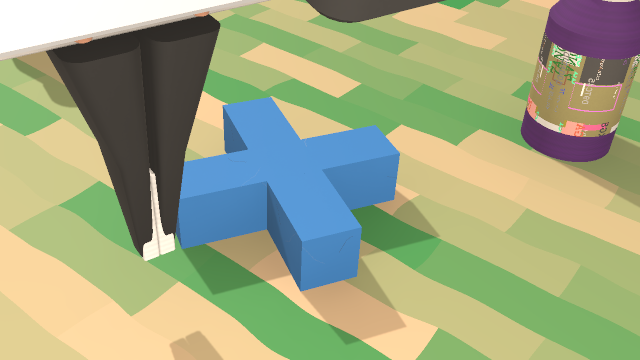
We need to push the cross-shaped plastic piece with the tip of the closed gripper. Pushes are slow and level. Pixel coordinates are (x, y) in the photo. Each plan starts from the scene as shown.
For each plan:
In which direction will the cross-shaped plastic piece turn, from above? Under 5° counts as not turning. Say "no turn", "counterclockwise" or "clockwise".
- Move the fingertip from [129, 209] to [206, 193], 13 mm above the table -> no turn
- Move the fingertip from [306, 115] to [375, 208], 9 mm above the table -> clockwise
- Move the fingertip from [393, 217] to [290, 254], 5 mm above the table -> clockwise
